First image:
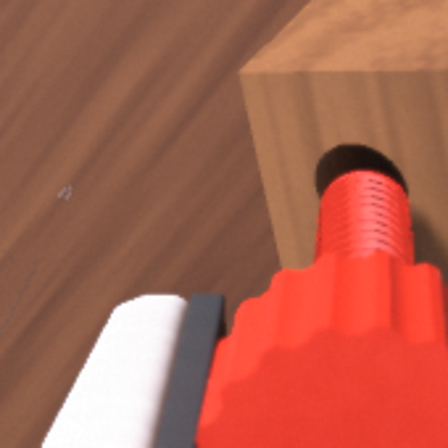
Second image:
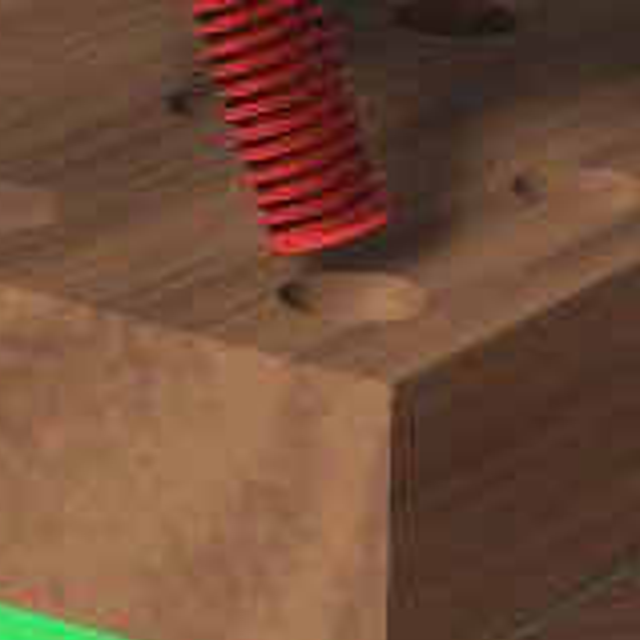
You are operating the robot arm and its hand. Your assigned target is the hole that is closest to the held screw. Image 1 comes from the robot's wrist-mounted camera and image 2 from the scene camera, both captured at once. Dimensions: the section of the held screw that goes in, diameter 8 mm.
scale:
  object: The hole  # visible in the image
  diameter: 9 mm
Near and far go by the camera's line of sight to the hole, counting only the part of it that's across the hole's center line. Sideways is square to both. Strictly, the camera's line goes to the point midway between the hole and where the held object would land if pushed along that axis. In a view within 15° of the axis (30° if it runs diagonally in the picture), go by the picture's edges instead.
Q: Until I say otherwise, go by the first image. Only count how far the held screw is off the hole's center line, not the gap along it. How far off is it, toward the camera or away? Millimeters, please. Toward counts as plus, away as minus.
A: +1 mm
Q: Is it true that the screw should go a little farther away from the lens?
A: Yes
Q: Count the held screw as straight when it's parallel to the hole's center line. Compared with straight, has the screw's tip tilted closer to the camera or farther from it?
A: Farther from the camera.
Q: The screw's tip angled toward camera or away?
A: away
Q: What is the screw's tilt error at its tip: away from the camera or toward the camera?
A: The tip is off by 16° away from the camera.
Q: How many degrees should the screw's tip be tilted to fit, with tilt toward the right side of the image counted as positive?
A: 14°
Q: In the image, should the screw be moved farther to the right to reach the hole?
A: No
